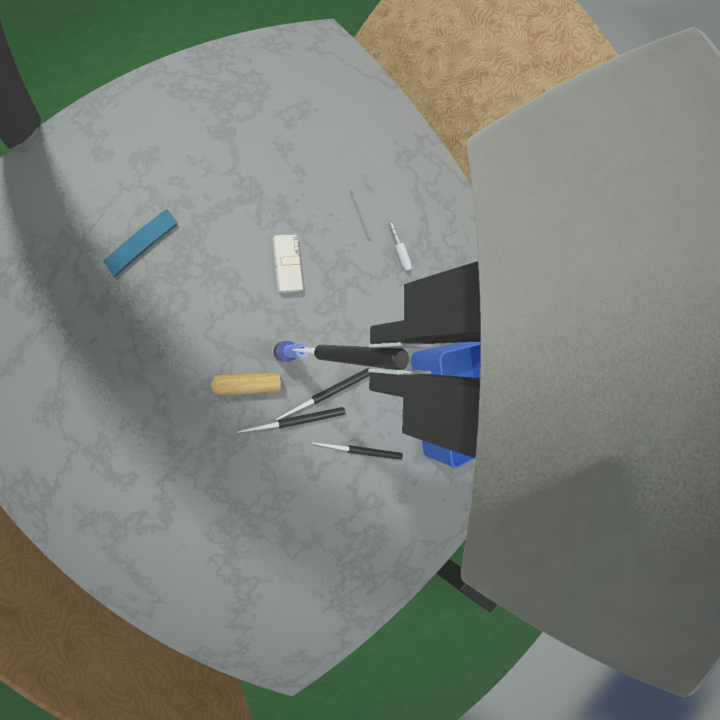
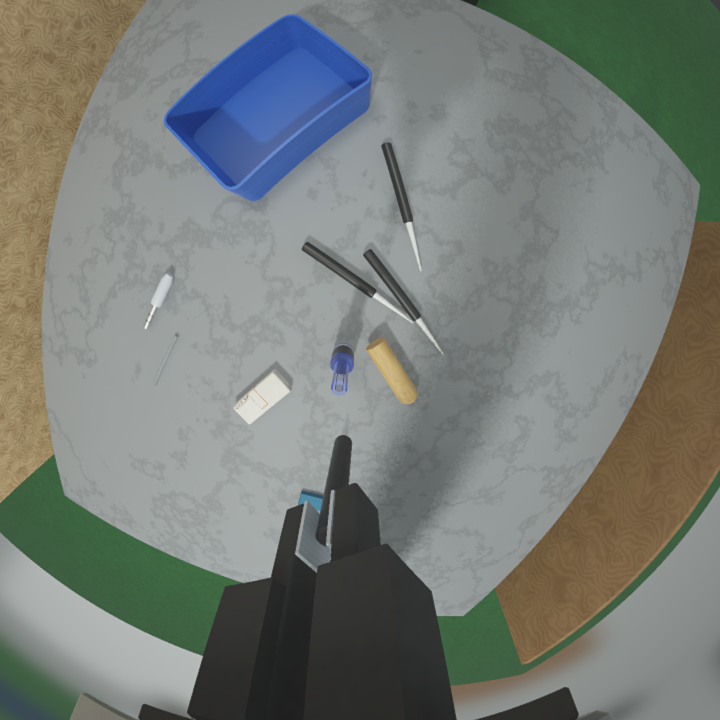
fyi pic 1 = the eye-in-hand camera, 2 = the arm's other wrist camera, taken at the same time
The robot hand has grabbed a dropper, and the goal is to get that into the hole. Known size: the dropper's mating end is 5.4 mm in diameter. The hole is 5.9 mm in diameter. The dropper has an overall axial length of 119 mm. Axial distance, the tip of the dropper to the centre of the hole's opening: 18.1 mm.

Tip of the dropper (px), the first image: (293, 349)
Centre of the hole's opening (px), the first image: (302, 350)
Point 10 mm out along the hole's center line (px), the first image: (305, 350)
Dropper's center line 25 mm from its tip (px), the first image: (307, 351)
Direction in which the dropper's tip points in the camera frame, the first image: [-0.56, -0.05, 0.82]
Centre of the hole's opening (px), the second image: (339, 388)
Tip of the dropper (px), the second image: (347, 413)
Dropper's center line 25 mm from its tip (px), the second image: (345, 428)
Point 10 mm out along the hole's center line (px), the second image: (338, 394)
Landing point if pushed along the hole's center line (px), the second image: (348, 401)
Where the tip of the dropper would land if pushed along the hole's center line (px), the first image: (287, 350)
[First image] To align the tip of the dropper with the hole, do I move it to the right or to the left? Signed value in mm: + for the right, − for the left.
12.1
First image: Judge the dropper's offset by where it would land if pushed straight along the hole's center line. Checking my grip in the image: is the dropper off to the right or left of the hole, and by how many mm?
Left, 12.1 mm
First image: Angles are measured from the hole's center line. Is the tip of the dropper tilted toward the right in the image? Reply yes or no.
no
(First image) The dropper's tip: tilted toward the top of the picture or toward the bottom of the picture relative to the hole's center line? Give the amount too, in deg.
Up, 2.8°
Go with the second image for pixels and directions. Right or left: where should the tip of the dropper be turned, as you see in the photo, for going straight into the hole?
left
